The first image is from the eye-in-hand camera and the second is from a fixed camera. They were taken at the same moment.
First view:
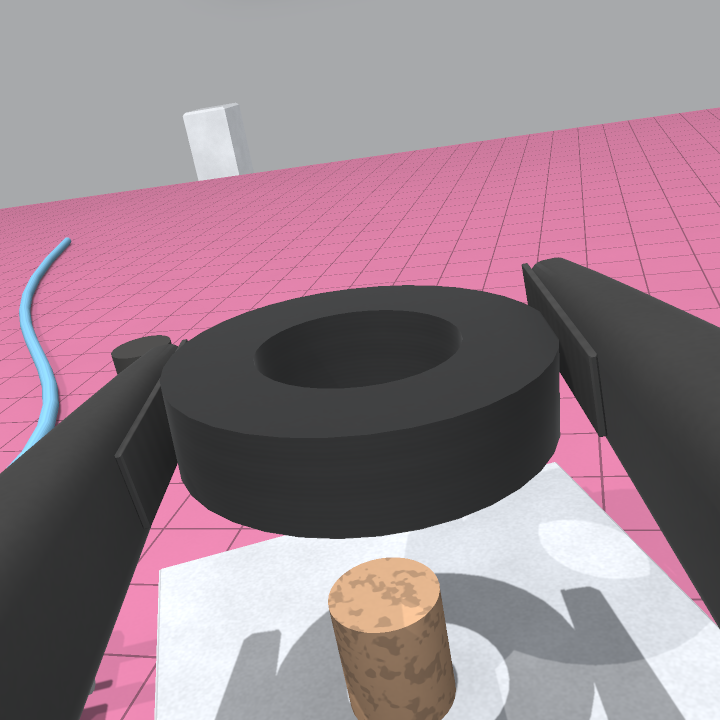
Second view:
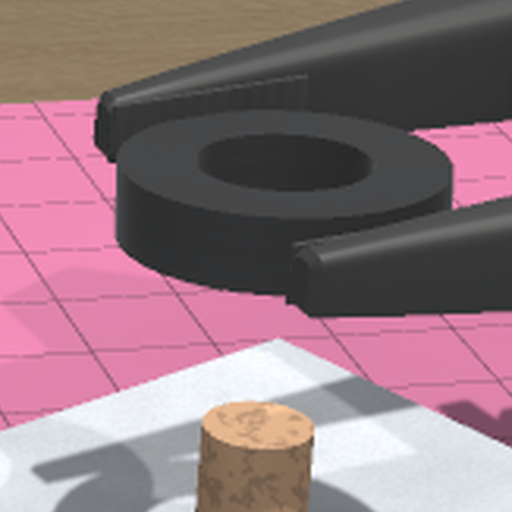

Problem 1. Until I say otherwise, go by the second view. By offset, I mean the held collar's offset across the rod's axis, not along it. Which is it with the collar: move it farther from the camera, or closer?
Move it closer to the camera, 3.6 mm.
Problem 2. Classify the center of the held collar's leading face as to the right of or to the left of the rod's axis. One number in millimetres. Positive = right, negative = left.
1.1
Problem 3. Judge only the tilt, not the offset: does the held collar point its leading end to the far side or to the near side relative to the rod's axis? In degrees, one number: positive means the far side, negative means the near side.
-3
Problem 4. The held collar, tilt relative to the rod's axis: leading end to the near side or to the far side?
near side
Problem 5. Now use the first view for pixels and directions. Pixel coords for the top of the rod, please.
(383, 592)
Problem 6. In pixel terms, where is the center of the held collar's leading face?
(367, 429)
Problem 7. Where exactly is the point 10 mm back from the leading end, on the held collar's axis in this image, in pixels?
(358, 358)
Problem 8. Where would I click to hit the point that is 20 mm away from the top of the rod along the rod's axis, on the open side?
(361, 477)
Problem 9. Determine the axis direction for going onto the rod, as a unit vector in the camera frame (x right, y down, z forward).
[0.17, 0.91, 0.37]
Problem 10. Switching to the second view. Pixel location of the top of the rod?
(258, 425)
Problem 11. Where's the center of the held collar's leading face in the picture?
(281, 238)
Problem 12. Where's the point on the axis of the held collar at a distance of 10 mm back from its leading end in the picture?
(284, 174)
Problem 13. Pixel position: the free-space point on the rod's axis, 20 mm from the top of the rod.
(268, 302)
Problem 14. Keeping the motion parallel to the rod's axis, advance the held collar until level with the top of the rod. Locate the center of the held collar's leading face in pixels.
(266, 415)
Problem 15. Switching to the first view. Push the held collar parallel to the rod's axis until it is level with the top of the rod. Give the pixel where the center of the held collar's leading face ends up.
(399, 603)
